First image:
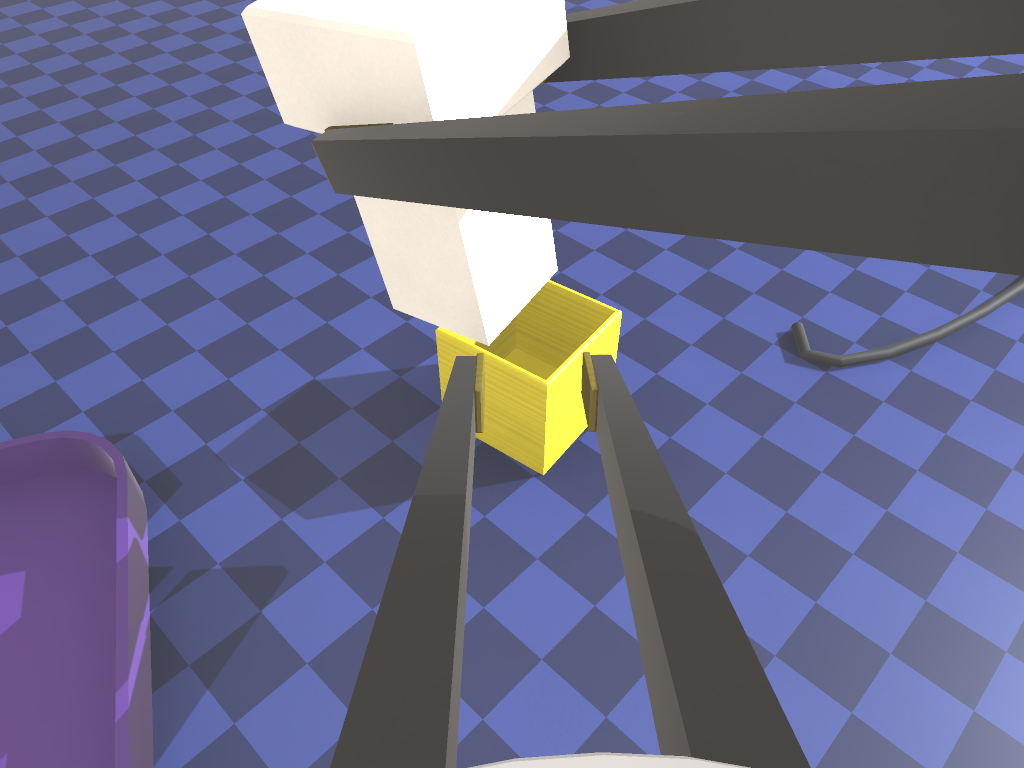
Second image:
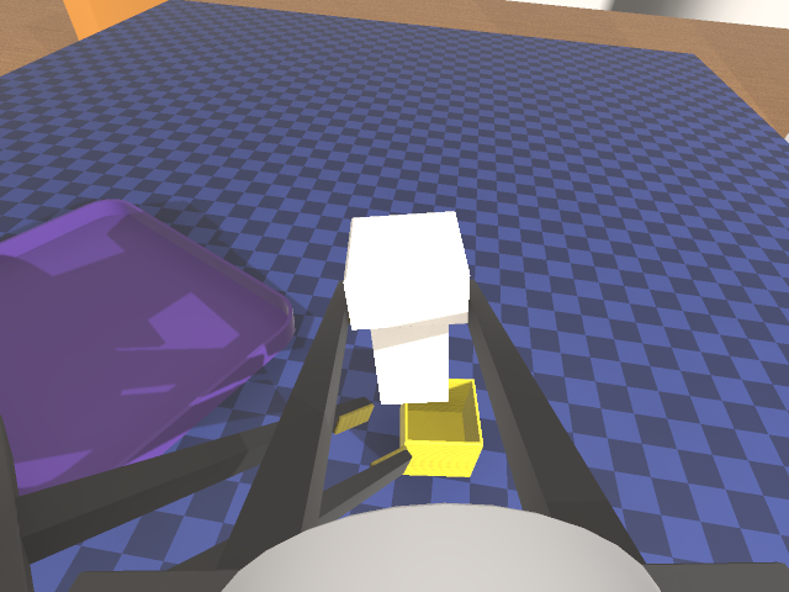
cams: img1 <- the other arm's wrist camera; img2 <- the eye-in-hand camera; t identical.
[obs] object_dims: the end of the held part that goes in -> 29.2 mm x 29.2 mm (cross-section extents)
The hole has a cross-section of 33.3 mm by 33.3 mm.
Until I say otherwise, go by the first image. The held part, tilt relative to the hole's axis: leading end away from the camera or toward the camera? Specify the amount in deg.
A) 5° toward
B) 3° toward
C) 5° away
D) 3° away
D
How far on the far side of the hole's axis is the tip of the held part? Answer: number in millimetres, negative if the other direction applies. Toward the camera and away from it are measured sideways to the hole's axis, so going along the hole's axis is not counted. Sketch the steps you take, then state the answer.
The first image: leading end at (476,293), hole at (530,319)
The second image: leading end at (413,378), hole at (441,408)
Let g be the gap along the axis, d the offset away from the first image's camera, and s the offset to the right in the first image
s ≈ -13.6 mm
In the first image it looks 6.3 mm out along the axis: 0.77 g + 0.64 d + 0.03 s = 6.3
In the second image it looks -16.1 mm across the axis (right is positive): 0.6 d + 0.8 s = -16.1
Solving: g = 15.9 mm, d = -8.7 mm
=> -8.7
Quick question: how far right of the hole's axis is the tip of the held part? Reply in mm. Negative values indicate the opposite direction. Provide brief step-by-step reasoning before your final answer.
Leading end at (476,293), hole at (530,319)
Gap along the axis ≈ 15.9 mm
Pushed straight in, it lands at (478,341)
Its miss has a component of 51.6 px left
Scale that way ≈ 3.79 px/mm
Offset = 51.6 / 3.79 = 13.6 mm
=> -13.6
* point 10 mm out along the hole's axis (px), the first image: (530,289)
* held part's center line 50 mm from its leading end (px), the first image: (430,104)
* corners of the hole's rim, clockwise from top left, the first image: (442,328), (516,267), (615,311), (545,380)
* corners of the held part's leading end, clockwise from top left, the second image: (384,358), (439,355), (444,400), (384,404)
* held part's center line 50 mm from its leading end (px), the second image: (407,296)
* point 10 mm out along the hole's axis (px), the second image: (444,397)
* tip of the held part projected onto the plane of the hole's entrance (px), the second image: (410,397)
